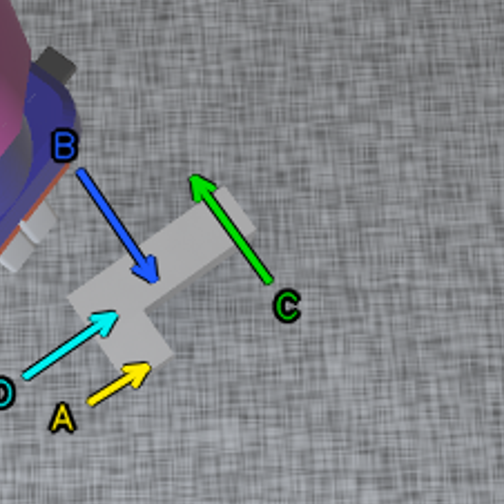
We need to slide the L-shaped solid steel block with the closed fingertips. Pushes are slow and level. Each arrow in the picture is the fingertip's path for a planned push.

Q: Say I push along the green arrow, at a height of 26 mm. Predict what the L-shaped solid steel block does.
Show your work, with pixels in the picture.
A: The push goes from (268, 280) to (194, 179).
In the picture, it goes mostly up.
The center of mass is at (157, 285).
The push's line passes right of the center of mass.
Pushing up, right of the center of mass, turns it counterclockwise.
Answer: It slides, and turns counterclockwise by about 40° (seen from above).
